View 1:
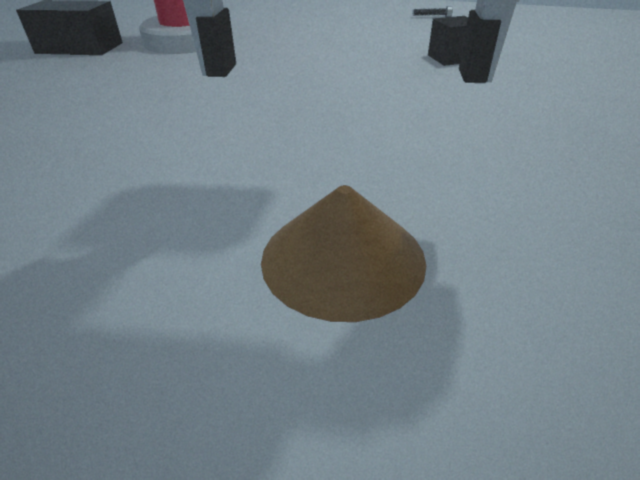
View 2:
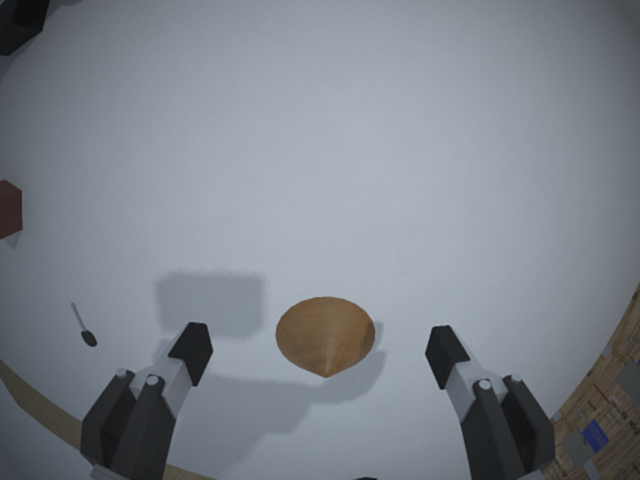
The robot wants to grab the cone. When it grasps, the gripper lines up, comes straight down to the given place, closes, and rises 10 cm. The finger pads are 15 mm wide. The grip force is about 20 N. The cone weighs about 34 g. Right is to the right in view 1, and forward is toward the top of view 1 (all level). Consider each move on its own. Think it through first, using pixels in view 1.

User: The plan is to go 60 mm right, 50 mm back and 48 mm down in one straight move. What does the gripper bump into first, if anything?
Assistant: Path of the gripper's tip: [343, 73] to [488, 226]
Height above the table: 65 mm to 17 mm
After 71 mm, a finger hits the cone at [332, 194].
Answer: The cone

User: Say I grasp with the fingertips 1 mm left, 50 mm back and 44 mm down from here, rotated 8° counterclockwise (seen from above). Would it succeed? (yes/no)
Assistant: Open fingertips: [223, 224] and [464, 217]
Their height above the table: 21 mm
Way in: clear.
The fingers overlap it by 16 mm from their tips.
They meet a corner or a slope.
That's too steep for friction to hold.
Answer: no

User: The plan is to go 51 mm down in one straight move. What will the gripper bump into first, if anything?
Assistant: Path of the gripper's tip: [343, 73] to [341, 173]
Height above the table: 65 mm to 14 mm
Nothing is in the way.
Answer: Nothing

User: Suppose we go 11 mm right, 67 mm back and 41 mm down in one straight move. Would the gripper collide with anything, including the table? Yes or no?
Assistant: Path of the gripper's tip: [343, 73] to [378, 242]
Height above the table: 65 mm to 24 mm
Nothing is in the way.
Answer: No
